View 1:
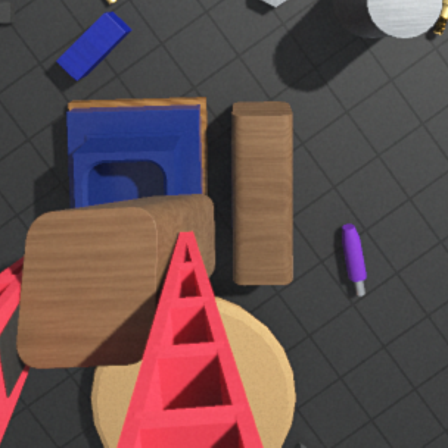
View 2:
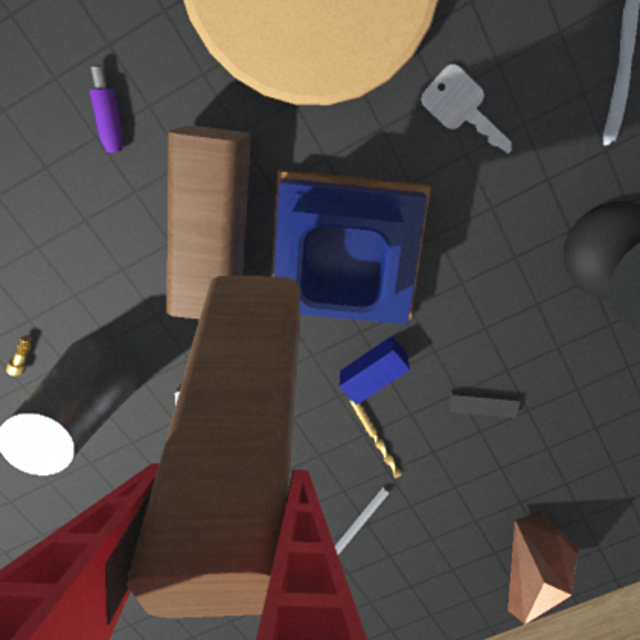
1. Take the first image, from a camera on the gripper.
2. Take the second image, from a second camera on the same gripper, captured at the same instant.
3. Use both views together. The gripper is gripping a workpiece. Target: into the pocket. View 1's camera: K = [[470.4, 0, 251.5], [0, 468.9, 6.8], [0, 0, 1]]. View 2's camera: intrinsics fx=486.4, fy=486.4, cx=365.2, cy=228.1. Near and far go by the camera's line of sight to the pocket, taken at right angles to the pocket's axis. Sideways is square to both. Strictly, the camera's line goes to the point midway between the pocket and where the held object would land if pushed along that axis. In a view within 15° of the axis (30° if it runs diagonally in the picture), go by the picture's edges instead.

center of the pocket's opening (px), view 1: (125, 201)
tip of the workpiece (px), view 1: (175, 237)
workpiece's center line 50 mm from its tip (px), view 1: (139, 256)
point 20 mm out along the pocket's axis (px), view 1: (113, 220)
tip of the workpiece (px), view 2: (256, 306)
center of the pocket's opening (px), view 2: (343, 269)
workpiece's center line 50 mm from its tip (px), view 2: (235, 433)
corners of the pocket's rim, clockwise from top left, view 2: (304, 225), (389, 234), (379, 310), (298, 303)
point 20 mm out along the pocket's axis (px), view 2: (341, 287)
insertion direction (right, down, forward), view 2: [-0.01, -0.30, 0.95]
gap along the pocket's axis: 40 mm
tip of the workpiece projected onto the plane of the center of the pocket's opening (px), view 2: (274, 266)
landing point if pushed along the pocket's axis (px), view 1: (187, 195)

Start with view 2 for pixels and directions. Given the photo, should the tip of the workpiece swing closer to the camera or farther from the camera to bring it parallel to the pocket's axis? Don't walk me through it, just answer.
farther

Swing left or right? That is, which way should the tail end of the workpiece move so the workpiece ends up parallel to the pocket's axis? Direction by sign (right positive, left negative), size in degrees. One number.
-8

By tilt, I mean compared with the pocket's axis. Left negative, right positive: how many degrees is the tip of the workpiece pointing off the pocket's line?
-8°

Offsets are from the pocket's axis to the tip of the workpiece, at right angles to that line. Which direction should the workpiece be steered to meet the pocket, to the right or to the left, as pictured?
It should be steered to the right.

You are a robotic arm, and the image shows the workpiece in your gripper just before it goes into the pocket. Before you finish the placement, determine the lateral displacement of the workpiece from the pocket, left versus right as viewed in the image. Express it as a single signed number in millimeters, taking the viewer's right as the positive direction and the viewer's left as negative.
-30 mm

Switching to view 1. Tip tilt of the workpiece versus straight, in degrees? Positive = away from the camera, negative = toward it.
+18°

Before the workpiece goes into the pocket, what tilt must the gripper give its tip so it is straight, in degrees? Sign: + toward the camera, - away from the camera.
+18°
